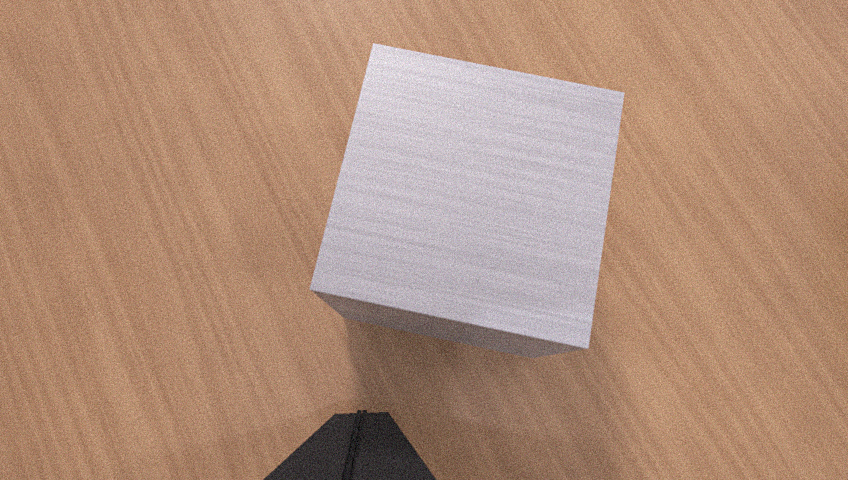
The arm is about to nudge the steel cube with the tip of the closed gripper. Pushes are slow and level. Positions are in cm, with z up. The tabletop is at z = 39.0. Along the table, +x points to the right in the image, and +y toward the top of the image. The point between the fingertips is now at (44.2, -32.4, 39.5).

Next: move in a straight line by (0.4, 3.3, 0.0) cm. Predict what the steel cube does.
It slides, and turns clockwise by about 20° (seen from above).

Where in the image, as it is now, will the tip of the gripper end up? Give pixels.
(387, 258)

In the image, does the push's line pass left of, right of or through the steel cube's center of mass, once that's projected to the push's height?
Left of it
